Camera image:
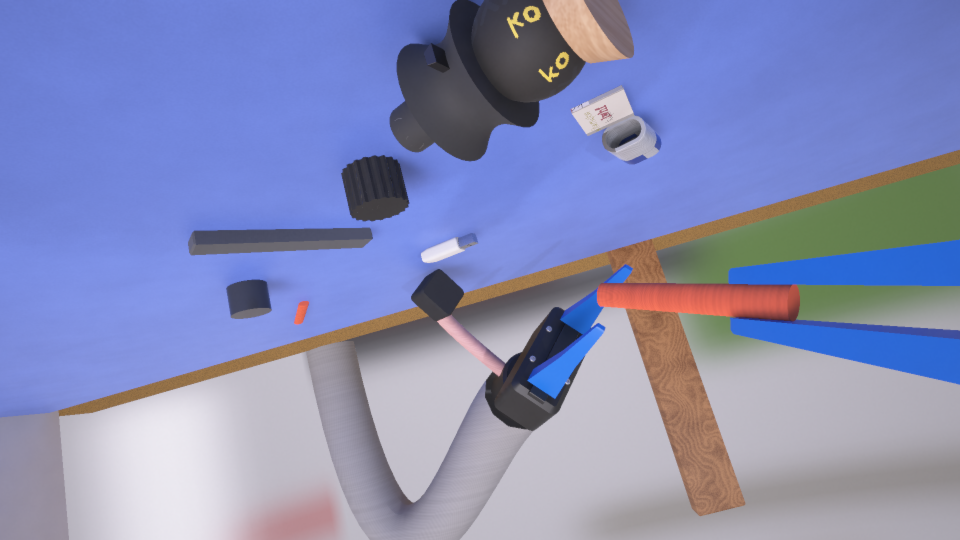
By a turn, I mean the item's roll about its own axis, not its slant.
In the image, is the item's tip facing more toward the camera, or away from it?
Away
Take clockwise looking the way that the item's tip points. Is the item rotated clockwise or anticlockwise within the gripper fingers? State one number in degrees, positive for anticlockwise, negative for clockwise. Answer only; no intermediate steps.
-7
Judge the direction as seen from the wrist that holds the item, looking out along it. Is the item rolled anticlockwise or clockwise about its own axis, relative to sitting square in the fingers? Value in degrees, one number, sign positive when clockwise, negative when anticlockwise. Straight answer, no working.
7
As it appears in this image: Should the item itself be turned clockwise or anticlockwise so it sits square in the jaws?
Anticlockwise
